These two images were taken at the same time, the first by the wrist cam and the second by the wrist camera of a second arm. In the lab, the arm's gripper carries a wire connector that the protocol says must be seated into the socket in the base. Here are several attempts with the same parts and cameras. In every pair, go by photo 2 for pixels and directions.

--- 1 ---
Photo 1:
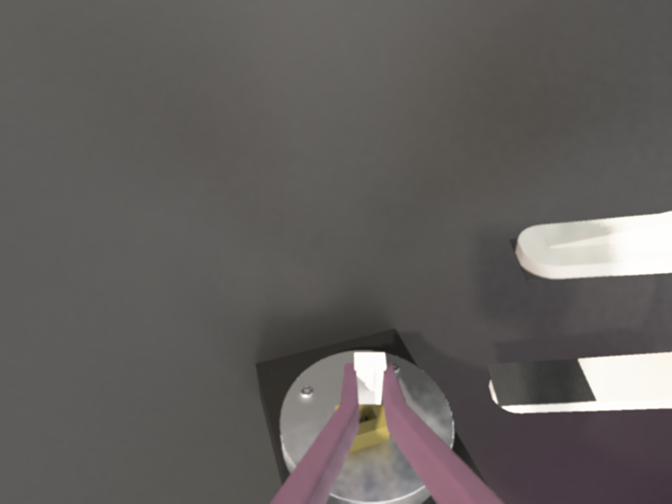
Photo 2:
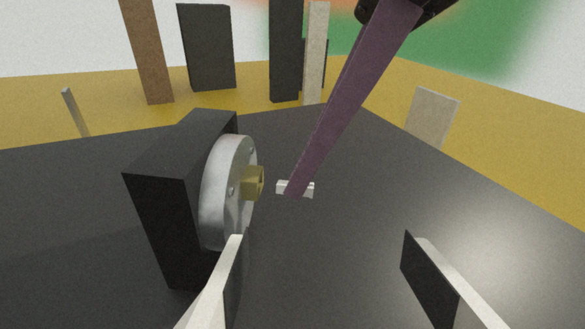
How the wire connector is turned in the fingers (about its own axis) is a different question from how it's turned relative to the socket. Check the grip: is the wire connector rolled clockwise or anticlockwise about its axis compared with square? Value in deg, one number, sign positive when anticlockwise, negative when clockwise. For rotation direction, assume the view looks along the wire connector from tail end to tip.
0
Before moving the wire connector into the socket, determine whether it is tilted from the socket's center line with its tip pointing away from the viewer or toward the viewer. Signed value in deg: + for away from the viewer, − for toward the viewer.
0
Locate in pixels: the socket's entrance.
[260, 183]
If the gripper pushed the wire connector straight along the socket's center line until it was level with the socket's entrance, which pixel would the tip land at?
[260, 184]
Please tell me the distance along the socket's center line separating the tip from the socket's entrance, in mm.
10.4 mm

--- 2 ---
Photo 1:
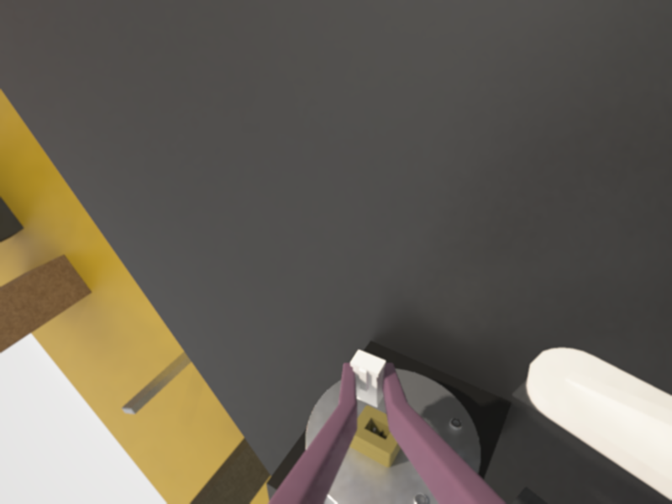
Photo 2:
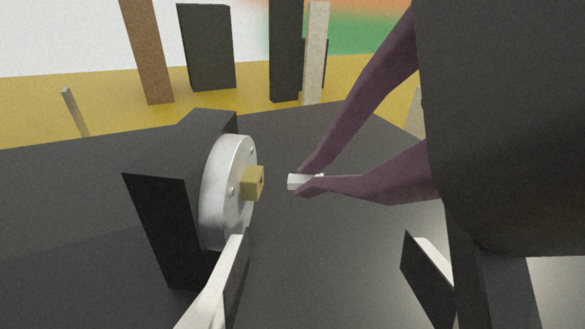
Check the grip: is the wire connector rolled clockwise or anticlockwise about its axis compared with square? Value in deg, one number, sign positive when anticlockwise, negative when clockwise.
-29
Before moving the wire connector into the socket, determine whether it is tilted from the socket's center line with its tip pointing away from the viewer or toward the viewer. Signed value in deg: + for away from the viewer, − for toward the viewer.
3
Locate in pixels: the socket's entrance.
[260, 183]
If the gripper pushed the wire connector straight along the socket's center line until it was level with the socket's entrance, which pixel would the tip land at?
[262, 178]
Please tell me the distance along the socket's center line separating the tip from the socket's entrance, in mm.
16.3 mm

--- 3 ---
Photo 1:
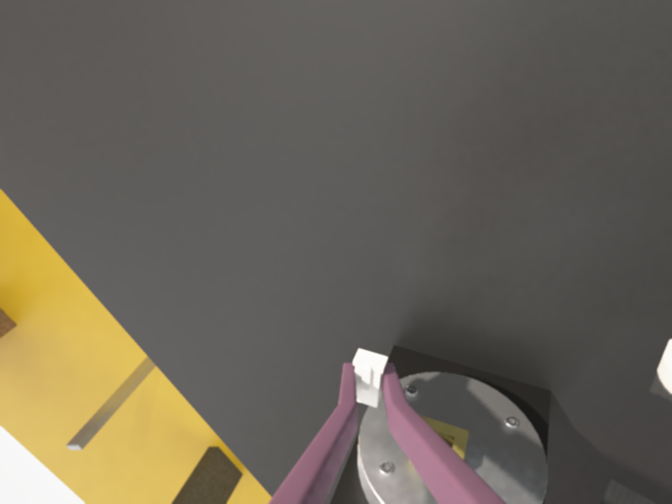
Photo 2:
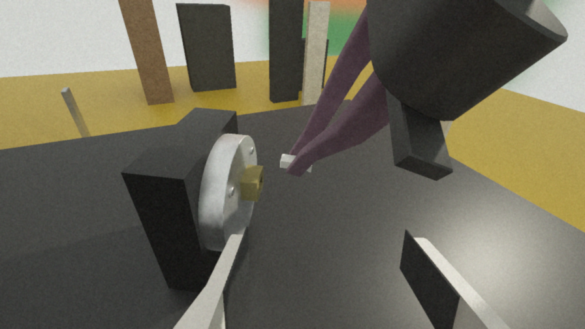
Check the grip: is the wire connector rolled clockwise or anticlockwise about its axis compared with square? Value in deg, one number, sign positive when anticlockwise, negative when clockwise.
-21
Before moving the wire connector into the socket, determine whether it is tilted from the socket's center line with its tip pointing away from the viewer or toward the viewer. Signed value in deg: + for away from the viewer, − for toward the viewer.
0
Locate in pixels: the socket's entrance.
[260, 183]
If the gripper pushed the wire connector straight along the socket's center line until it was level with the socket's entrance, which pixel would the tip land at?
[269, 159]
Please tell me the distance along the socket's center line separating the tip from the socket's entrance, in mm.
8.2 mm

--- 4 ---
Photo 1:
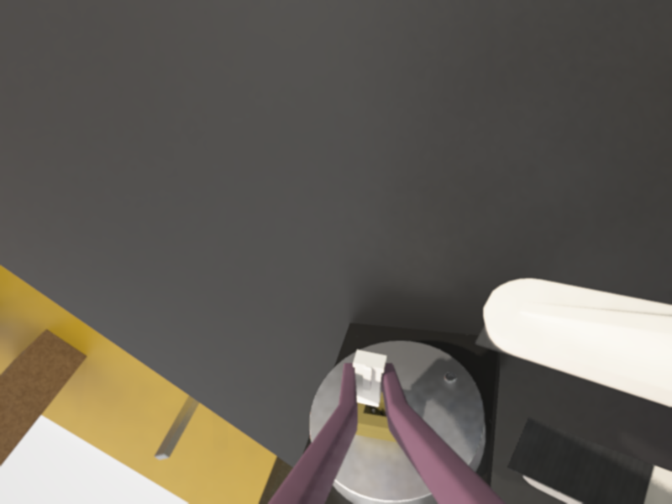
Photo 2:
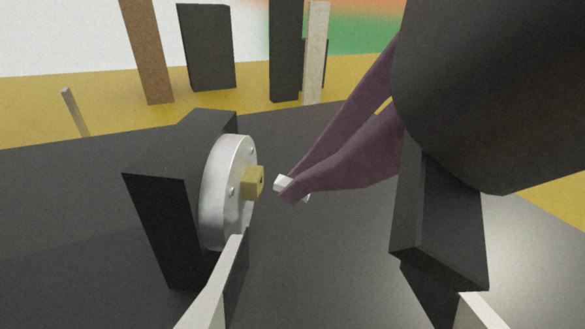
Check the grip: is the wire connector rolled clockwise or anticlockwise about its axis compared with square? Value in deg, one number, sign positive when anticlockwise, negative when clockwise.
-15
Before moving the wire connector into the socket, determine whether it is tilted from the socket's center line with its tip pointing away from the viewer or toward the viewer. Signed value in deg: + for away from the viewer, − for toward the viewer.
4
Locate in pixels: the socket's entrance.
[260, 183]
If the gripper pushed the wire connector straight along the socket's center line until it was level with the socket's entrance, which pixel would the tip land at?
[260, 180]
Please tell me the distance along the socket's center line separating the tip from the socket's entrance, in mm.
9.3 mm

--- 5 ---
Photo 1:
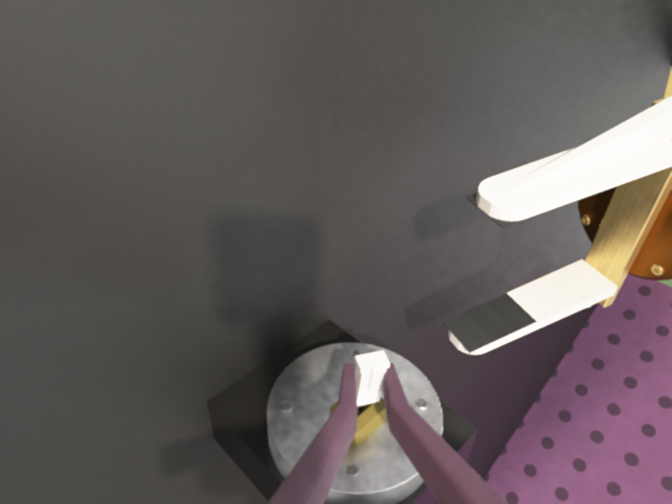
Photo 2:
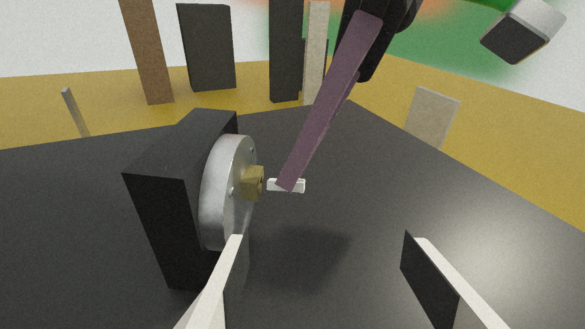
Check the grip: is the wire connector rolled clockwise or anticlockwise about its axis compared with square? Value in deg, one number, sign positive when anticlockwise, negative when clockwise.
17
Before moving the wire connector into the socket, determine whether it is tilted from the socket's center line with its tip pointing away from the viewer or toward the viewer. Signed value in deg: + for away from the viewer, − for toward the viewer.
3
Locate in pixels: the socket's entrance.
[260, 183]
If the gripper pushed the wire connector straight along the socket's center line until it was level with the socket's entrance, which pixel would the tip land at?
[260, 182]
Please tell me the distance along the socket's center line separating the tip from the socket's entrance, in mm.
5.0 mm

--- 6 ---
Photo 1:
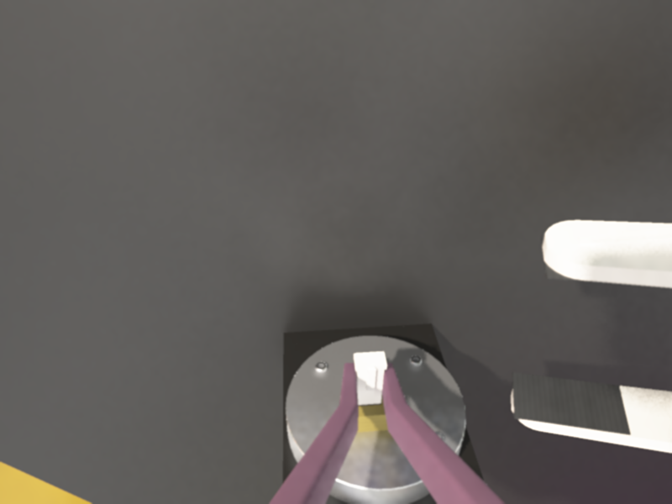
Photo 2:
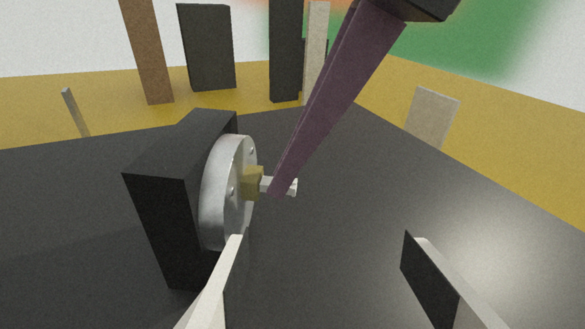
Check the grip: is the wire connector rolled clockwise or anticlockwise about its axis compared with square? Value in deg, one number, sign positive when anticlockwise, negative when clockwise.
5
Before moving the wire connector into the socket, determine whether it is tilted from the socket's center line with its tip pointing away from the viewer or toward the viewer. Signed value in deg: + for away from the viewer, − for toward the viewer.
0
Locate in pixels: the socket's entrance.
[260, 183]
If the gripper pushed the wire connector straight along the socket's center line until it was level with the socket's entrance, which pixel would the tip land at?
[260, 183]
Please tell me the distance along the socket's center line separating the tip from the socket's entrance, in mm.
0.2 mm
